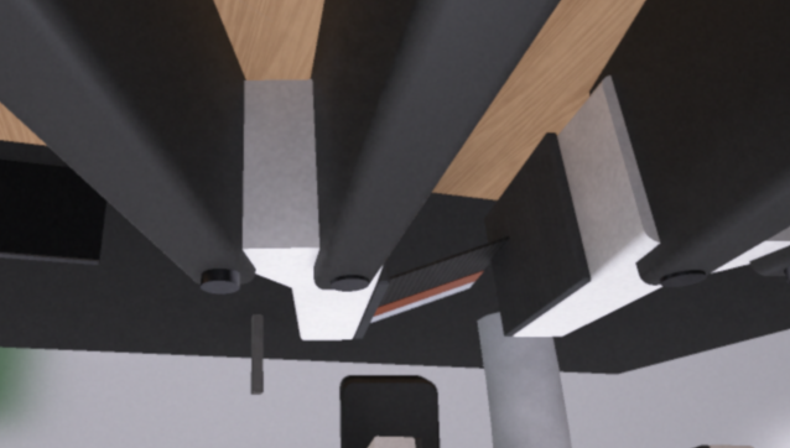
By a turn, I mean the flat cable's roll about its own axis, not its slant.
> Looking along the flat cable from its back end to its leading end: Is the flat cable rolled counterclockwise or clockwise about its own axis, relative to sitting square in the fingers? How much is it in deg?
counterclockwise, 19°

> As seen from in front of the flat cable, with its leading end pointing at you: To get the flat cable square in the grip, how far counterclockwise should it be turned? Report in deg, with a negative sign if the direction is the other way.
19

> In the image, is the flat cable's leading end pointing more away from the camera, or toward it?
away

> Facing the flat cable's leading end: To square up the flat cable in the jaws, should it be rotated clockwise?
no
